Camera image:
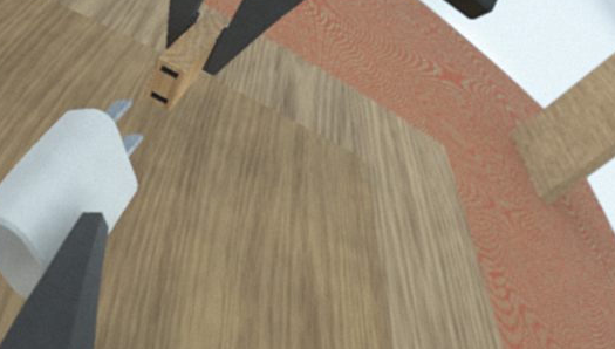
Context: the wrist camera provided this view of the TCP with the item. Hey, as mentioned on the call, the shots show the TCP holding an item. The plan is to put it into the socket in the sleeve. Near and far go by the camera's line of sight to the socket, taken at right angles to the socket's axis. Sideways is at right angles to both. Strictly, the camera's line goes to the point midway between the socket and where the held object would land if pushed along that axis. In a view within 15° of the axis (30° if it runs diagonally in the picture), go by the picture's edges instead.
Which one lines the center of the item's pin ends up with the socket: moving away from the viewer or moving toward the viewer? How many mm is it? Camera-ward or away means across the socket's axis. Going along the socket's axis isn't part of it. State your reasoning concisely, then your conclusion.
Tip at (130, 118), socket at (164, 85)
Gap along the axis ≈ 29.9 mm
Pushed straight in, it lands at (167, 74)
Its miss has a component of 10.1 px toward the viewer
Scale that way ≈ 2.17 px/mm
Offset = 10.1 / 2.17 = 4.7 mm
Answer: 4.7 mm away
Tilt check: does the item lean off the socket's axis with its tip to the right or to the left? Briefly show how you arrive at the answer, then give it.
Tip at (130, 118)
50 mm back along its center line: (41, 231)
If it were straight, that would be at (47, 233)
The difference has a component of 6.6 px to the left
At about 3.84 px/mm, that's 6.6 / 3.84 = 1.7 mm
Its tail end leans asin(1.7 / 50) = 2° that way, so its tip points to the right
Answer: Right
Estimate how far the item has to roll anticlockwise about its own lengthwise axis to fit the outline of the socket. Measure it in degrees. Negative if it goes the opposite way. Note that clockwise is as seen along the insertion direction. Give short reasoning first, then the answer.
Across its tip, its midline runs from (124, 99) to (136, 137)
Matched to the socket, that would run from (135, 102) to (125, 134)
So it's rolled about 35° anticlockwise
Answer: -35
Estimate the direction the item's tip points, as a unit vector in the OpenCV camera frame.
[0.06, -0.72, 0.69]
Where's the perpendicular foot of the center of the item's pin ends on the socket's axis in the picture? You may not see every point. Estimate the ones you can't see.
(127, 130)
